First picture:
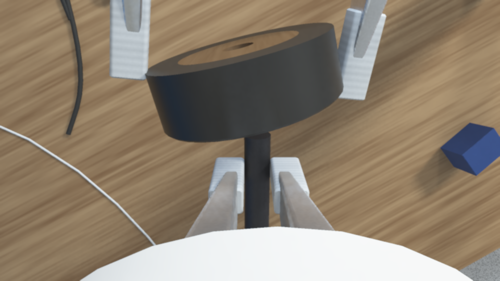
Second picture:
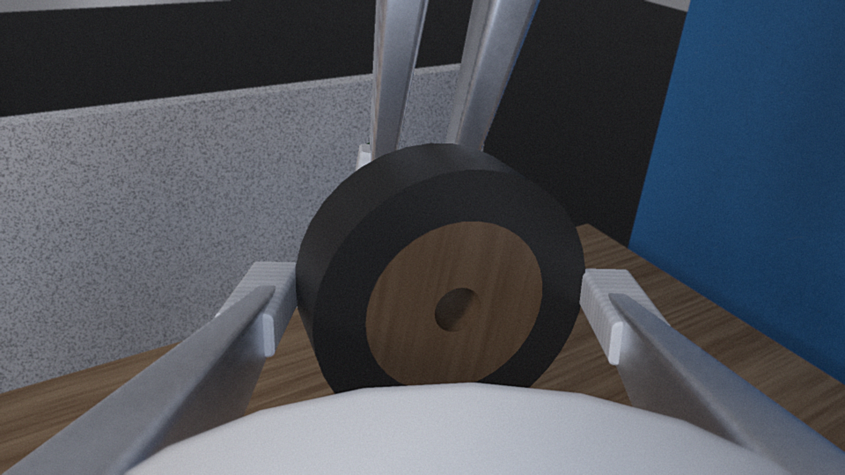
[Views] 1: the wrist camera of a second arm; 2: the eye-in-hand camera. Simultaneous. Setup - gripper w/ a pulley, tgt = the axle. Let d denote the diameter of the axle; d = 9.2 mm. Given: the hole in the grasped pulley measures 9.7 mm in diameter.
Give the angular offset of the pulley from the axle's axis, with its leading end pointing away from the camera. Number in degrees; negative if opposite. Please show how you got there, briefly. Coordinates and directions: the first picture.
If it were straight, the pulley would be seen about 73° from end-on
It's seen about 75° from end-on
Its back end leans 75 - 73 = 2° away from the camera, so its leading end points towards the camera
=> -2
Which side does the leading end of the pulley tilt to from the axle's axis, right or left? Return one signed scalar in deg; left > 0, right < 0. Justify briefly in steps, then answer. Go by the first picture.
Leading end at [252, 105]
10 mm back along its center line: [244, 75]
If it were straight, that would be at [252, 74]
The difference has a component of 7.6 px left
At about 3.25 px/mm, that's 7.6 / 3.25 = 2.3 mm
Its back end leans asin(2.3 / 10) = 13° that way, so its leading end points right
=> -13
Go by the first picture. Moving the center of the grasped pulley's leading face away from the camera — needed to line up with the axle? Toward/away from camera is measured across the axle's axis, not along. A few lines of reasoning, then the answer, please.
The first picture: leading end at [252, 105], axle at [257, 134]
The second picture: leading end at [424, 269], axle at [405, 274]
Let g be the gap along the axis, d the offset away from the first picture's camera, and s the offset to the right in the first picture
s ≈ -1.7 mm
In the first picture it looks 9.1 mm out along the axis: 0.93 g + 0.36 d = 9.1
In the second picture it looks -0.3 mm out along the axis: 0.41 g + 0.84 d - 0.37 s = -0.3
Solving: g = 12.6 mm, d = -7.3 mm
=> yes
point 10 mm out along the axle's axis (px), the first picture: [257, 106]
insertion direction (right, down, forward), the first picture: [0.00, 0.93, 0.37]
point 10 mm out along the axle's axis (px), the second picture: [409, 292]
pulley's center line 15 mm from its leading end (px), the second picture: [450, 300]
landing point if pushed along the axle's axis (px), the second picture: [418, 248]
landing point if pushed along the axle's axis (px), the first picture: [252, 142]
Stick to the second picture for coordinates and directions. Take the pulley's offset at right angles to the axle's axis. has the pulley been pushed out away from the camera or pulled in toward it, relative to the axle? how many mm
pulled in toward the camera, 5.6 mm
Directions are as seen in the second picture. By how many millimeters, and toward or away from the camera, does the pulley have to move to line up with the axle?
5.6 mm away from the camera.
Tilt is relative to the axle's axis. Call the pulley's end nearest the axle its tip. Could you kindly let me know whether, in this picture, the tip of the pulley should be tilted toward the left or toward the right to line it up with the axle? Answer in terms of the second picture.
The tip should be tilted toward the right.
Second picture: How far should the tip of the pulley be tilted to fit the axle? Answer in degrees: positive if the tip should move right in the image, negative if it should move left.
+12°
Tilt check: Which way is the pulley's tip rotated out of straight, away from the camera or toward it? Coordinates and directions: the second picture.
The tip is rotated 7° toward the camera.
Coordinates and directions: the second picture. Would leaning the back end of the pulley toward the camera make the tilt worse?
No
